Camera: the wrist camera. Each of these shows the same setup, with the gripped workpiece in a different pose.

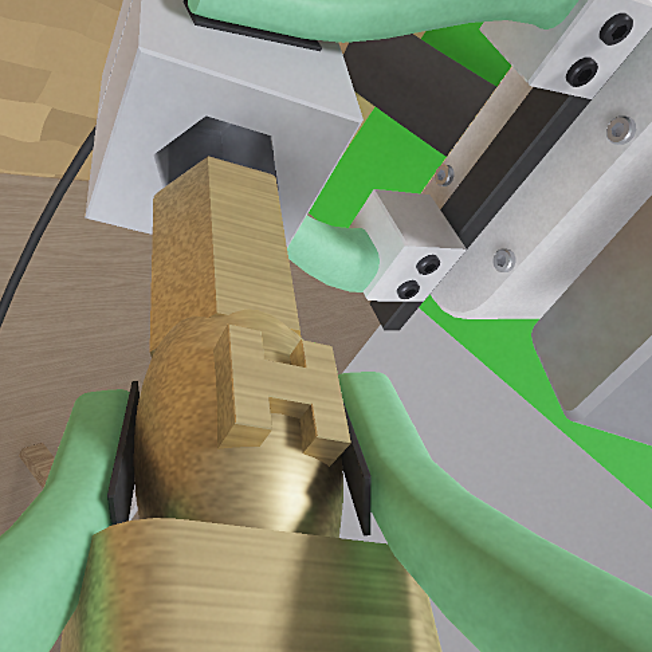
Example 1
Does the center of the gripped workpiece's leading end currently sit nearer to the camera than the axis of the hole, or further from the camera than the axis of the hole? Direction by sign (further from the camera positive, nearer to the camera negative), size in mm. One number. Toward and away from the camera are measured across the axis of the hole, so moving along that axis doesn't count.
0.0
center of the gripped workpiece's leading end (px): (219, 209)
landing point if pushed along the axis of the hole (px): (217, 172)
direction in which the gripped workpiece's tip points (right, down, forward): [-0.06, -0.74, 0.67]

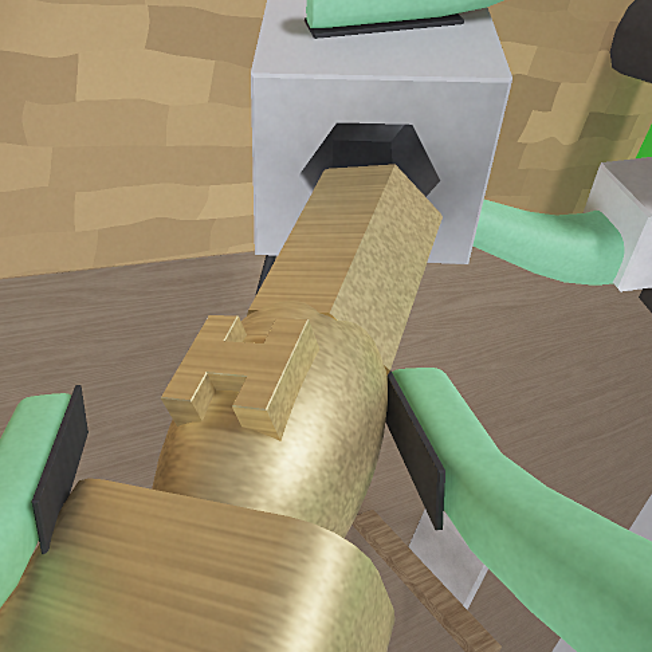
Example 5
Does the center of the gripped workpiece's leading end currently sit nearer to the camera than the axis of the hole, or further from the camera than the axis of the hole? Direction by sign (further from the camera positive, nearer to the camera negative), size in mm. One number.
2.7
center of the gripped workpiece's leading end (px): (373, 214)
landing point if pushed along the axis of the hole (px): (373, 194)
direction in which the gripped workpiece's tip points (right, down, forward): [0.38, -0.69, 0.62]

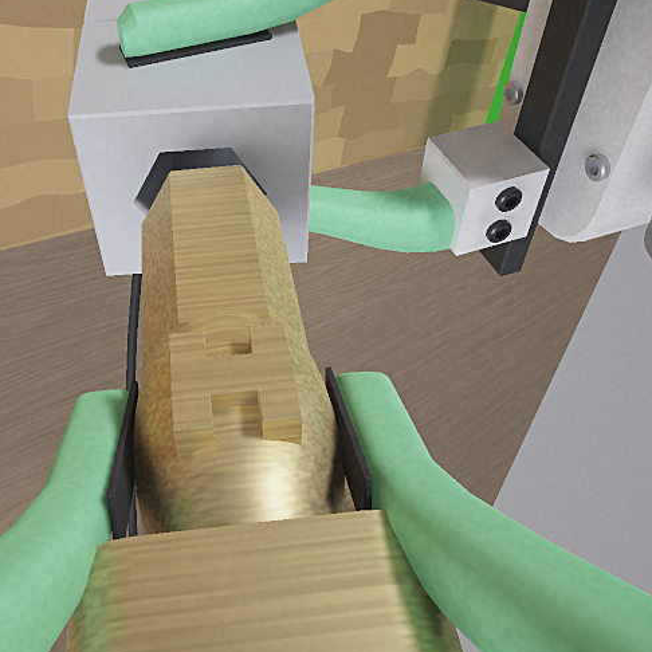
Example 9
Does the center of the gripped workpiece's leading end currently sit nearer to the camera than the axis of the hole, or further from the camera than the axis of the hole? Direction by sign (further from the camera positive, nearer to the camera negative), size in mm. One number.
-1.3
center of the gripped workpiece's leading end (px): (209, 214)
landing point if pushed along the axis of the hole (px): (208, 190)
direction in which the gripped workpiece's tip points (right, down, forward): [-0.10, -0.71, 0.69]

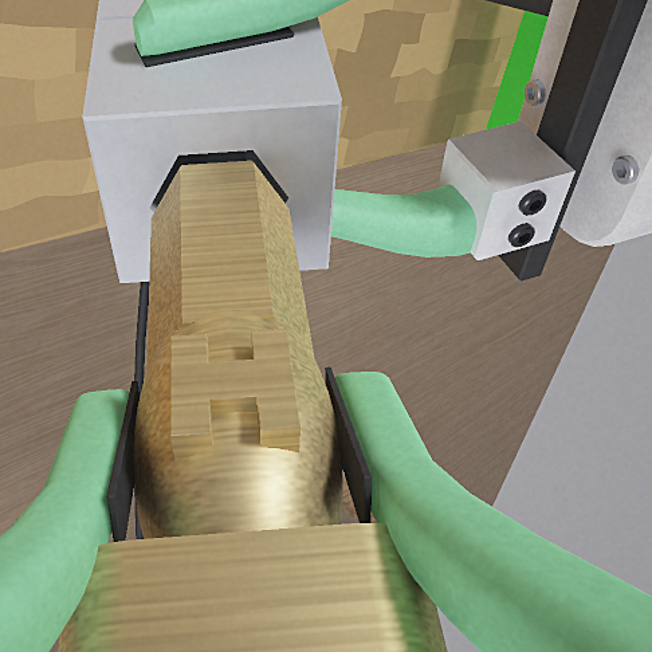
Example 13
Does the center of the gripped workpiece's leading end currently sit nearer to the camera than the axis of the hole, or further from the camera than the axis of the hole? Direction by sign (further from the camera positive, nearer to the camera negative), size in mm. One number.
0.1
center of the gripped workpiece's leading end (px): (219, 208)
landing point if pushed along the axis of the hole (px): (219, 203)
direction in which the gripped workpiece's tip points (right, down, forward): [-0.06, -0.74, 0.67]

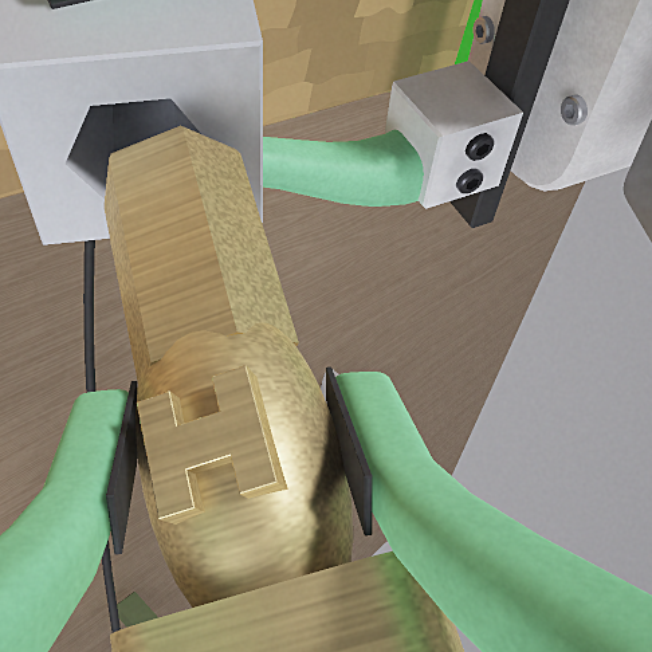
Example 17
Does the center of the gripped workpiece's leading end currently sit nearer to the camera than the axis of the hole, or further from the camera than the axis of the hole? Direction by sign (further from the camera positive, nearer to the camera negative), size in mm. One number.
0.2
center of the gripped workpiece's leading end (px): (169, 174)
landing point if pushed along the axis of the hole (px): (168, 156)
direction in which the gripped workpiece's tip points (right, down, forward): [-0.24, -0.87, 0.43]

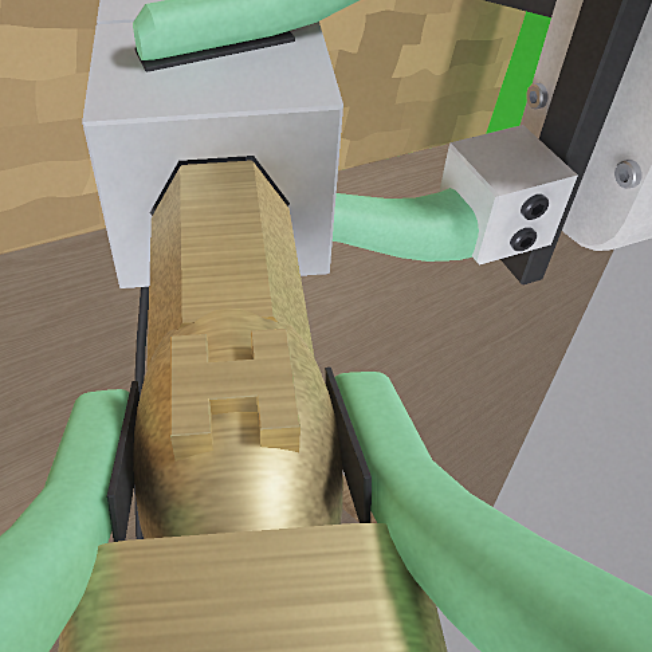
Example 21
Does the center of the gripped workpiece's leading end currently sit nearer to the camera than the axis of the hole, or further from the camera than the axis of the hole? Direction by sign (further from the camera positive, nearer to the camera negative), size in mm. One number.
0.0
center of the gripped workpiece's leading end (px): (219, 208)
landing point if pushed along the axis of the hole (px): (219, 208)
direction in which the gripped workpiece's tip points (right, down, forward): [-0.06, -0.74, 0.67]

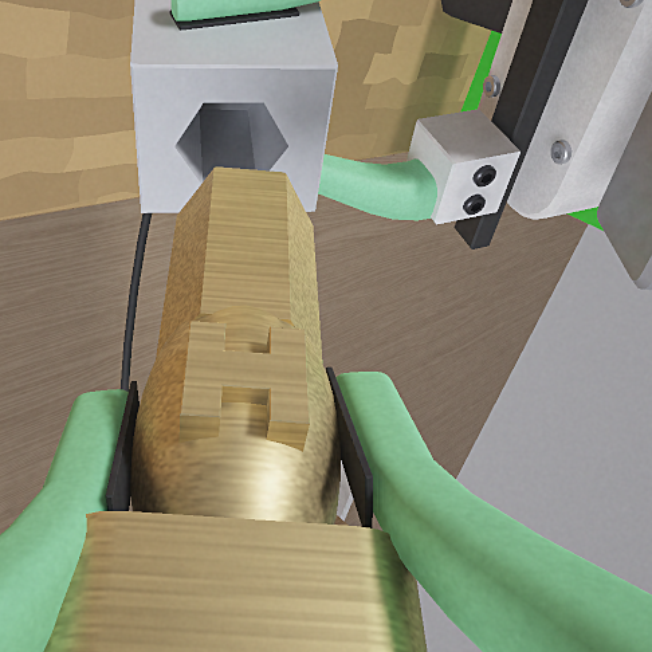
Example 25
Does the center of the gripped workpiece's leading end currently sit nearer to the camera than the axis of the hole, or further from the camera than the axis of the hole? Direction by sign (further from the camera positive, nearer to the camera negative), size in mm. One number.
-6.1
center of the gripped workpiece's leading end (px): (245, 216)
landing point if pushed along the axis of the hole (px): (234, 114)
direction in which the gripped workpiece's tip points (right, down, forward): [0.03, -0.70, 0.71]
